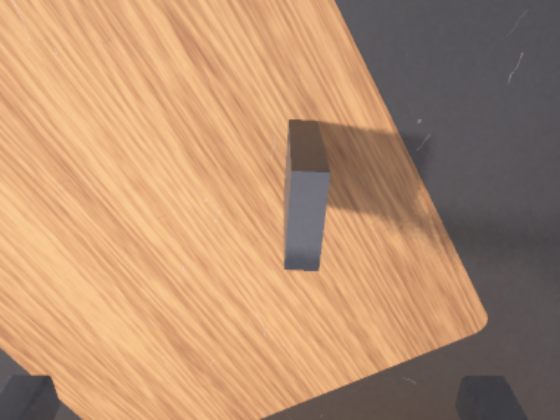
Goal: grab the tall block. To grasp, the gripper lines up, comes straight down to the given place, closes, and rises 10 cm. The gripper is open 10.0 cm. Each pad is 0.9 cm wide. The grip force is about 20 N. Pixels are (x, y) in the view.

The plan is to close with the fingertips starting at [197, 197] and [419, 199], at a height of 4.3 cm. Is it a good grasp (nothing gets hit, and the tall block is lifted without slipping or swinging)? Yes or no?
Yes
